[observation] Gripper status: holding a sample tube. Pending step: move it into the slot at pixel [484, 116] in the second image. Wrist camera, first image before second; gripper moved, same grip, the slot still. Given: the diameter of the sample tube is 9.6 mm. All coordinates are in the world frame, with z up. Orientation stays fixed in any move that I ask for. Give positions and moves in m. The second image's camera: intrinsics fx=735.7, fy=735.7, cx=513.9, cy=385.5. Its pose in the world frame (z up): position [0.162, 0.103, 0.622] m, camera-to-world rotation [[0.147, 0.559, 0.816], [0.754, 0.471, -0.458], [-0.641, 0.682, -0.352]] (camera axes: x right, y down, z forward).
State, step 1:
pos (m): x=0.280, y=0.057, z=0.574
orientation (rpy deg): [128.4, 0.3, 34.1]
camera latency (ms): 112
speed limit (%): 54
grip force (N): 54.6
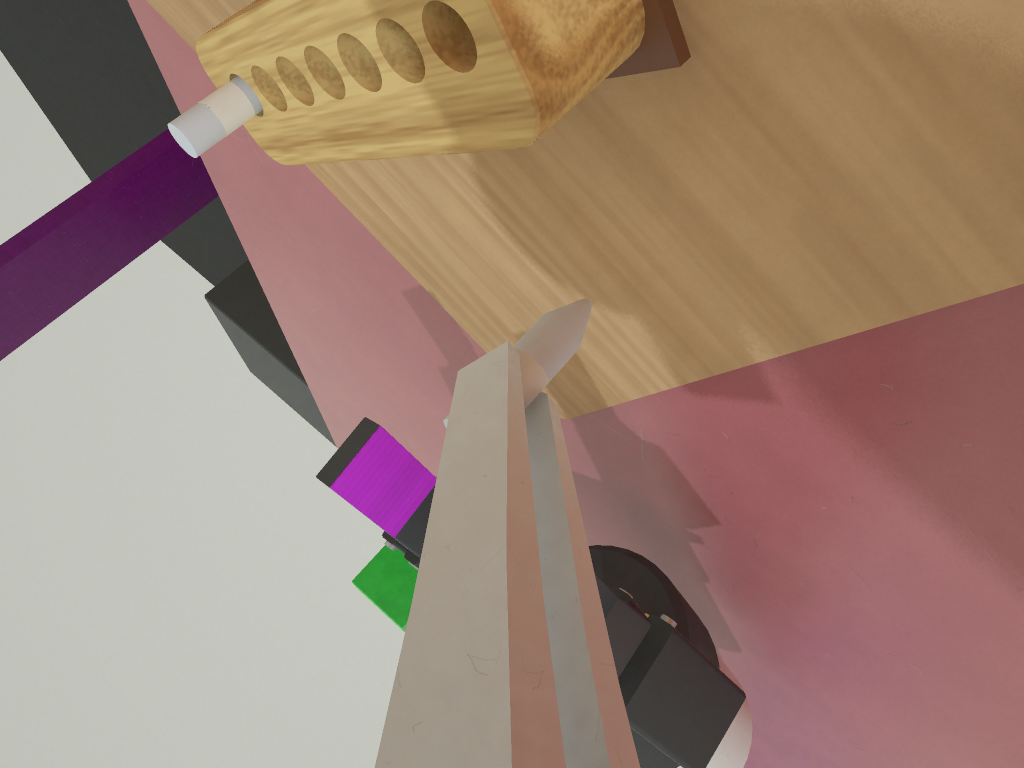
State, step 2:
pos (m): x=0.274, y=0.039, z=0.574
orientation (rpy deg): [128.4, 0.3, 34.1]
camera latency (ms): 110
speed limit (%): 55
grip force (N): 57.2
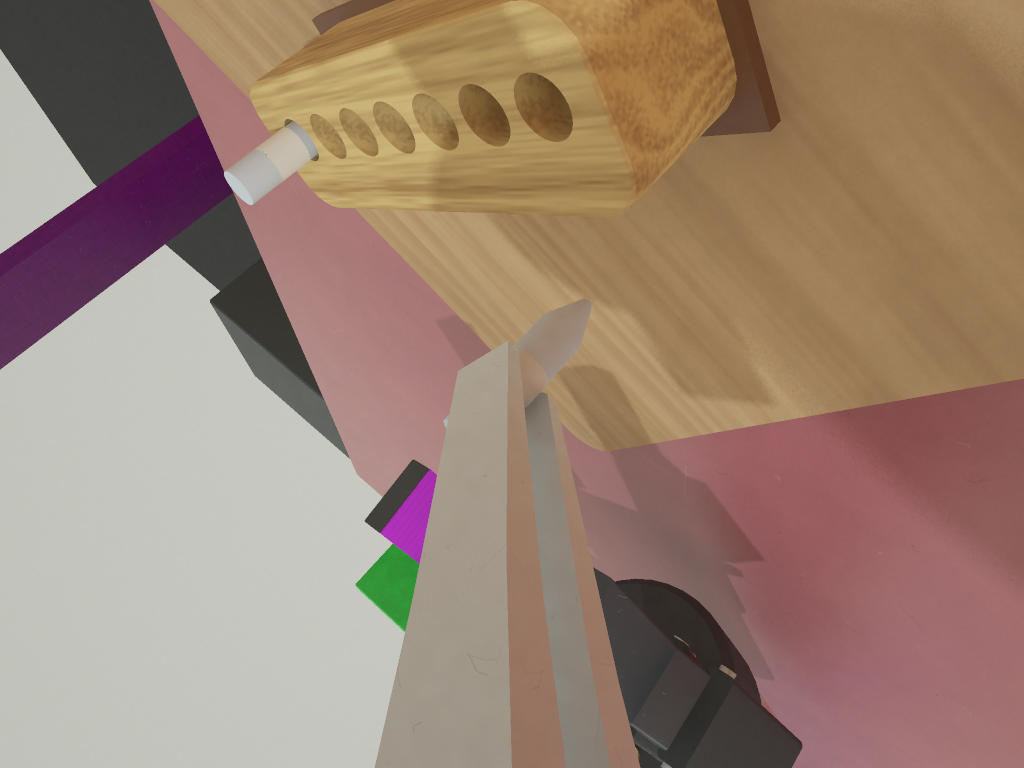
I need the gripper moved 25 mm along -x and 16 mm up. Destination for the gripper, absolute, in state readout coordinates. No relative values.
x=0.249, y=0.039, z=0.590

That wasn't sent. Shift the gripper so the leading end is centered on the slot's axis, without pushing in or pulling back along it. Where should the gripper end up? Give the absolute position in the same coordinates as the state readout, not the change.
x=0.239, y=0.019, z=0.574

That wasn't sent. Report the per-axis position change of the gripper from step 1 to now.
x=-0.006, y=-0.018, z=0.000
